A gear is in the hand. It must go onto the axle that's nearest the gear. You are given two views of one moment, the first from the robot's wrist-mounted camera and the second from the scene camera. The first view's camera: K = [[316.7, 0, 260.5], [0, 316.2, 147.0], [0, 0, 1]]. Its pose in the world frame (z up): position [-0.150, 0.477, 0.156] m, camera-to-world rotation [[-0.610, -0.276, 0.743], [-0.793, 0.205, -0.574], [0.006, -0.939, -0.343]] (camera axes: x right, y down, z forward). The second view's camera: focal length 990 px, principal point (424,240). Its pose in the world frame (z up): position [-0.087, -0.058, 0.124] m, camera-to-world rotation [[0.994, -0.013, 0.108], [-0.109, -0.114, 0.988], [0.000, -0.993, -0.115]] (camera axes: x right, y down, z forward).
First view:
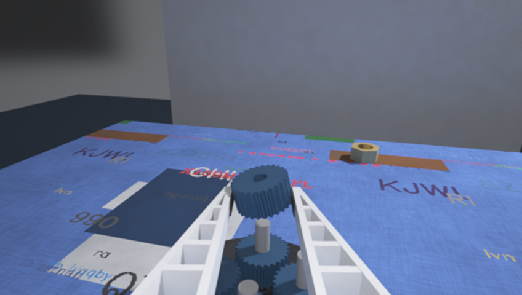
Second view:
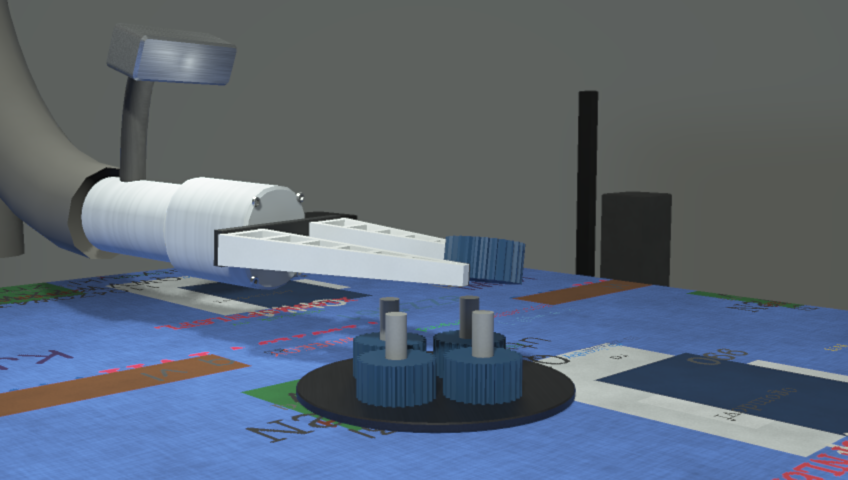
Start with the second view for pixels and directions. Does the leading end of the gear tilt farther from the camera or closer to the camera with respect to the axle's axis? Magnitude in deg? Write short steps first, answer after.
If it were straight, the gear would be seen about 81° from end-on
It's seen about 93° from end-on
Its rear end leans 93 - 81 = 12° farther from the camera, so its leading end points closer to the camera
=> Closer, 12°

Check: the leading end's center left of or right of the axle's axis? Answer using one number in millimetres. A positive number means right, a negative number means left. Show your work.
Leading end at (481,280), axle at (483,312)
Gap along the axis ≈ 14.4 mm
Pushed straight on, it lands at (481,312)
Its miss has a component of 1.3 px left
Scale that way ≈ 2.26 px/mm
Offset = 1.3 / 2.26 = 0.6 mm
=> -0.6

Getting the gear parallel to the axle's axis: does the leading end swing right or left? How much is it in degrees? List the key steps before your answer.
Leading end at (481,280)
10 mm back along its center line: (483,258)
If it were straight, that would be at (482,258)
The difference has a component of 1.9 px right
At about 2.27 px/mm, that's 1.9 / 2.27 = 0.8 mm
Its rear end leans asin(0.8 / 10) = 5° that way, so its leading end points left
=> Right, 5°

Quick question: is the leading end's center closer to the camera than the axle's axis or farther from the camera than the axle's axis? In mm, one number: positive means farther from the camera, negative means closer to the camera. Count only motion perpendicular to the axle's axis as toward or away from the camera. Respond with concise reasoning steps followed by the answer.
The second view: leading end at (481,280), axle at (483,312)
The first view: leading end at (264,202), axle at (262,222)
Let g be the gap along the axis, d the offset away from the second view's camera, and s the offset to the right in the second view
s ≈ -0.6 mm
In the second view it looks 13.9 mm out along the axis: 0.98 g + 0.19 d = 13.9
In the first view it looks 1.4 mm across the axis (right is positive): -0.88 d - 0.48 s = 1.4
Solving: g = 14.4 mm, d = -1.3 mm
=> -1.3
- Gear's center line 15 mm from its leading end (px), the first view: (259,181)
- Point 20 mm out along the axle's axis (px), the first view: (262,194)
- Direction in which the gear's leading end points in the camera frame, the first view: [0.21, 0.91, 0.36]
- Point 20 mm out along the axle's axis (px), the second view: (483,267)
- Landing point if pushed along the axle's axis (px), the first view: (264,222)

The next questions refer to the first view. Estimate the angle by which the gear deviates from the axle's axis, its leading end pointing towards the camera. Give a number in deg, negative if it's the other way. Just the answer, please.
-1
